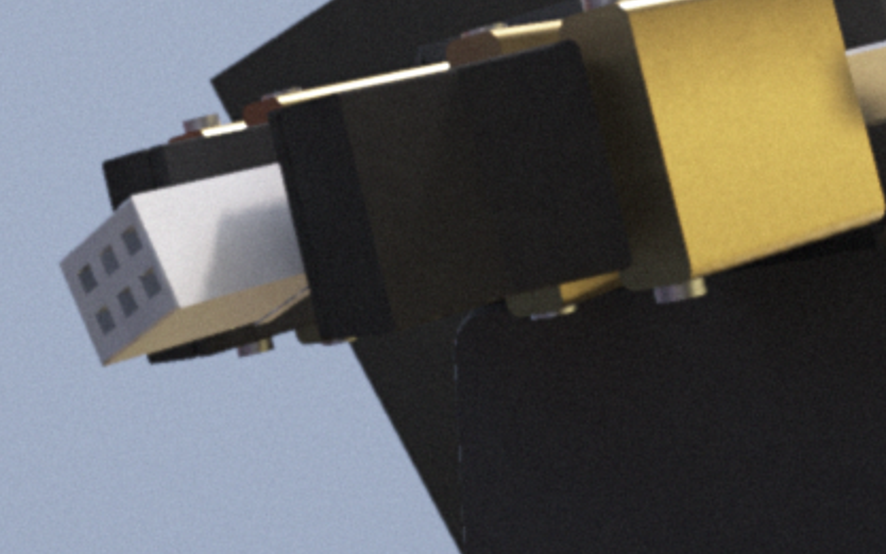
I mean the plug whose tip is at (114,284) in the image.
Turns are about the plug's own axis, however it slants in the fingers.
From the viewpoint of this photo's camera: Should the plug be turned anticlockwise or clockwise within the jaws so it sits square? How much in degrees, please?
Clockwise, 17°

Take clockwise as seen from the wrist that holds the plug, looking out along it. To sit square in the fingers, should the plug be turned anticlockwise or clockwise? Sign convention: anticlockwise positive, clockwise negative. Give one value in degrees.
17

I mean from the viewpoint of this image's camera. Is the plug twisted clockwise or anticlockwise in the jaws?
Anticlockwise
